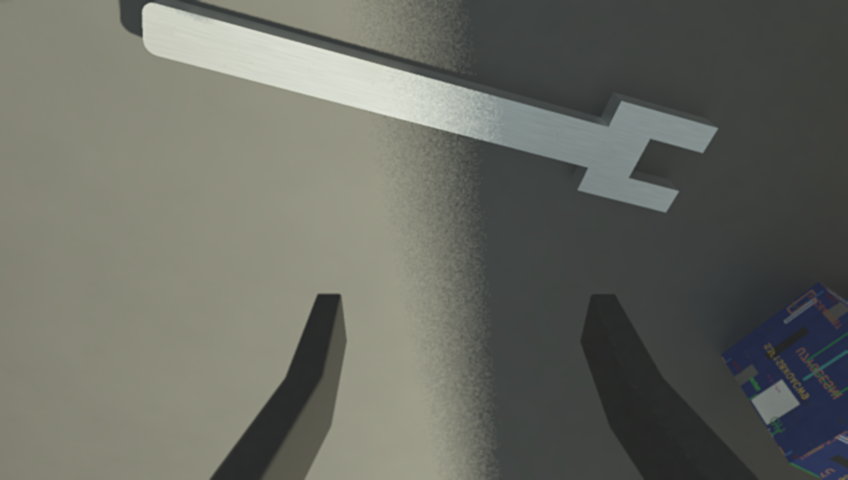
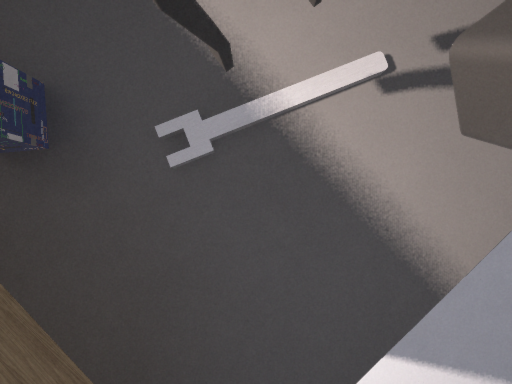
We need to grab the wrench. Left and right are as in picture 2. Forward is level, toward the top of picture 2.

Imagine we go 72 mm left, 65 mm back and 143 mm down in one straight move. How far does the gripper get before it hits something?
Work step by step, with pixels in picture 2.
Path of the gripper's tip: (266, 26) to (197, 157)
Height above the table: 135 mm to -8 mm
After 148 mm, a finger hits the wrench at (178, 164).
Answer: About 148 mm
